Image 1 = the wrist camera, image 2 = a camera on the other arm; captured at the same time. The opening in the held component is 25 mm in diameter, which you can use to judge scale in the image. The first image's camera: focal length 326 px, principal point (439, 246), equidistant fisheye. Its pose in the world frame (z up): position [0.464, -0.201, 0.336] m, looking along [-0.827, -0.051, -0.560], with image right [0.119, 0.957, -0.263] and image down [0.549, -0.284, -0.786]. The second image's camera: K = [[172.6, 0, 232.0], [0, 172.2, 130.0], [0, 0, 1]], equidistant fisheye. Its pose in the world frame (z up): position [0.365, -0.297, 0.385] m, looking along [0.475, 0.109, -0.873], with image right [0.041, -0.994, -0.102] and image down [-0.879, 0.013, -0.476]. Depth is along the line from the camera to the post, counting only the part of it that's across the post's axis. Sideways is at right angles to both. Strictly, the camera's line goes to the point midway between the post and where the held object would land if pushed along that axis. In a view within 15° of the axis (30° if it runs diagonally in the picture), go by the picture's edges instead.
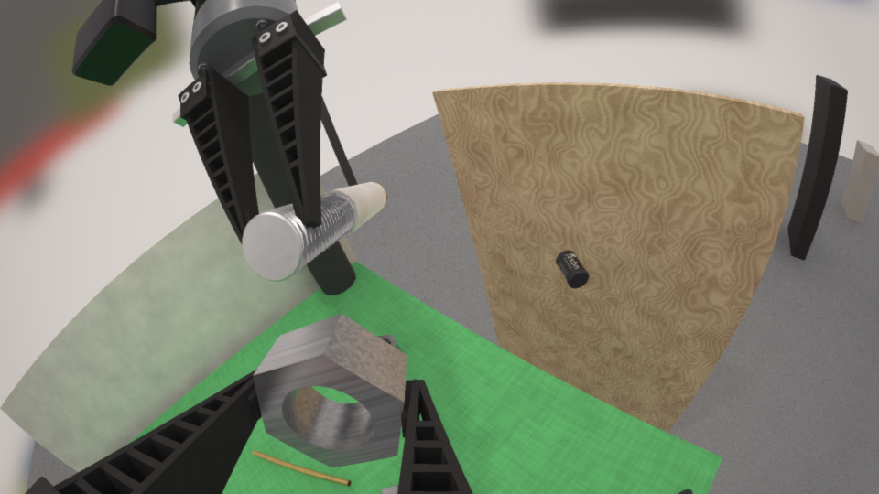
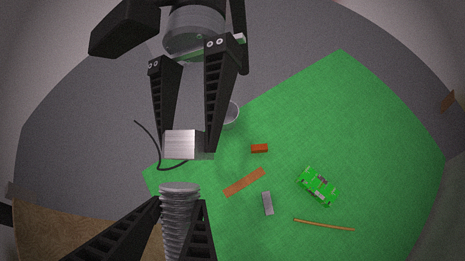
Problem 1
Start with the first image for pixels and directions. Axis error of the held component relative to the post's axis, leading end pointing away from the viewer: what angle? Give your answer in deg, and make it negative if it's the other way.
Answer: -1

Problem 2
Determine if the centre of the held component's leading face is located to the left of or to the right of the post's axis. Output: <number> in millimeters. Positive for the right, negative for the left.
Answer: 43.0

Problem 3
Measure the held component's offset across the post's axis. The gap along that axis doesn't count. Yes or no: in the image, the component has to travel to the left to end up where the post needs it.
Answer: Yes

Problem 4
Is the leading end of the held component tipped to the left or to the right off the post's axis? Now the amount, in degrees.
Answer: Left, 3 degrees

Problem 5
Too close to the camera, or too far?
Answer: Too far.
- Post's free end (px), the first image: (270, 248)
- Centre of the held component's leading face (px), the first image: (341, 374)
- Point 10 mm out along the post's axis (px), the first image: (254, 256)
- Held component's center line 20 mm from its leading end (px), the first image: (327, 420)
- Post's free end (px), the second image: (179, 184)
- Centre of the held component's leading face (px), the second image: (186, 159)
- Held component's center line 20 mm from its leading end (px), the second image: (187, 135)
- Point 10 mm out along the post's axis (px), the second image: (179, 166)
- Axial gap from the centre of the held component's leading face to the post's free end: 12.4 mm
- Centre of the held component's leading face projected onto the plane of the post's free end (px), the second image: (186, 175)
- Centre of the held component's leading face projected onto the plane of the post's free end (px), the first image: (350, 353)

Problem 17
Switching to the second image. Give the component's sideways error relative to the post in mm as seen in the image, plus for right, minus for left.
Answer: +4.9 mm

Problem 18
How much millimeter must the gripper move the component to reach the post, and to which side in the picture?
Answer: 4.9 mm to the left

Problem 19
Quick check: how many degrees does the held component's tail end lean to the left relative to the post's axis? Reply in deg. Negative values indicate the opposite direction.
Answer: 0
